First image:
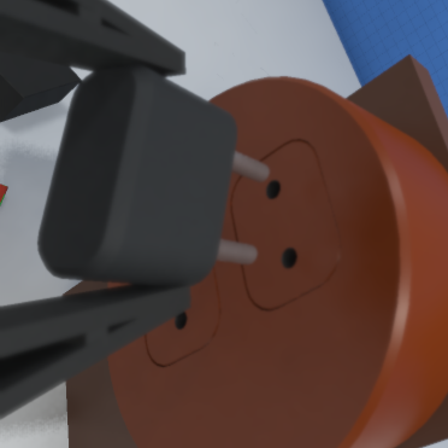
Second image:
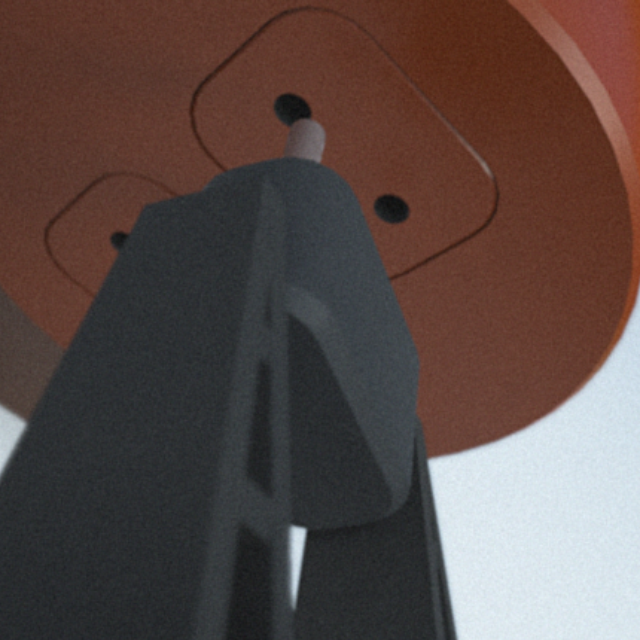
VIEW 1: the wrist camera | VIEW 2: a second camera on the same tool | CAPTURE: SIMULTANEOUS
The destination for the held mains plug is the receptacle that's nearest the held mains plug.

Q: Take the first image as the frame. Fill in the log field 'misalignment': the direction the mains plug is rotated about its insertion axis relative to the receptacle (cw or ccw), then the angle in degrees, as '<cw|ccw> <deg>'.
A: cw 25

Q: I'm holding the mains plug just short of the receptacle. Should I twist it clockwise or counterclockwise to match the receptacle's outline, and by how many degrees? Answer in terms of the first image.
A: Counterclockwise, 25 degrees.

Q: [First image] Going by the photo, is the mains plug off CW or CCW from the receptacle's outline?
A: It's off 25° CW.

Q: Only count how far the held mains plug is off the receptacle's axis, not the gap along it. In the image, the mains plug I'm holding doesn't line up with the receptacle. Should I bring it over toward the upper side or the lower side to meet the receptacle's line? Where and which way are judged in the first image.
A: lower

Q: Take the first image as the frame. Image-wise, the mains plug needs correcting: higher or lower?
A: Lower

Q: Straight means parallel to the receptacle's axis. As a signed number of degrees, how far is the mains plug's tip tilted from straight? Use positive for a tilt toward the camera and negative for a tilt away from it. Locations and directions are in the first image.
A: -9°

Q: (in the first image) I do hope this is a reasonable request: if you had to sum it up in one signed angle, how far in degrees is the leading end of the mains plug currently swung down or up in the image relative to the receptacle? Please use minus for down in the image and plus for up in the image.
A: -3°

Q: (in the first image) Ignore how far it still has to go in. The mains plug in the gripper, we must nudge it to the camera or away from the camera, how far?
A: Away from the camera, 1.3 mm.

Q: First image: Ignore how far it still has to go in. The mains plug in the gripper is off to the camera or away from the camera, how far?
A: To the camera, 1.3 mm.
